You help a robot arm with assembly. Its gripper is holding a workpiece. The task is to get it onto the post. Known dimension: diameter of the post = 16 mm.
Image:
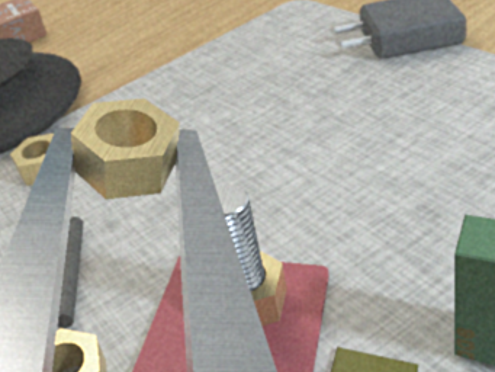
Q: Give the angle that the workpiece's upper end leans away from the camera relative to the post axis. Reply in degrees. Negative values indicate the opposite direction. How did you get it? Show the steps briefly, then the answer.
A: If it were straight, the workpiece would be seen about 55° from end-on
It's seen about 49° from end-on
Its upper end leans 55 - 49 = 6° nearer to the camera, so its lower end points further from the camera
Answer: -6
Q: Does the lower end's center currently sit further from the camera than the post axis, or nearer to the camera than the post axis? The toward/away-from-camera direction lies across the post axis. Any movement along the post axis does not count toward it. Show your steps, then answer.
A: Lower end at [125, 166], post at [224, 198]
Gap along the axis ≈ 35.7 mm
Pushed straight on, it lands at [154, 257]
Its miss has a component of 38.6 px nearer to the camera
Scale that way ≈ 2.11 px/mm
Offset = 38.6 / 2.11 = 18.3 mm
Answer: nearer
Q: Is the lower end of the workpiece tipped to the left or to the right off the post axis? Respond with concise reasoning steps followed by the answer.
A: Lower end at [125, 166]
10 mm back along its center line: [125, 138]
If it were straight, that would be at [116, 137]
The difference has a component of 8.9 px to the right
At about 3.66 px/mm, that's 8.9 / 3.66 = 2.4 mm
Its upper end leans asin(2.4 / 10) = 14° that way, so its lower end points to the left
Answer: left
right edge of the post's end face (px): [246, 193]
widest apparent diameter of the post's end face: 44 px
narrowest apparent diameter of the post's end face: 28 px
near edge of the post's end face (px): [229, 212]
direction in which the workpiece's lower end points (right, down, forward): [0.00, 0.81, 0.59]
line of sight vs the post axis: 50 degrees
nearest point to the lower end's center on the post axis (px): [204, 109]
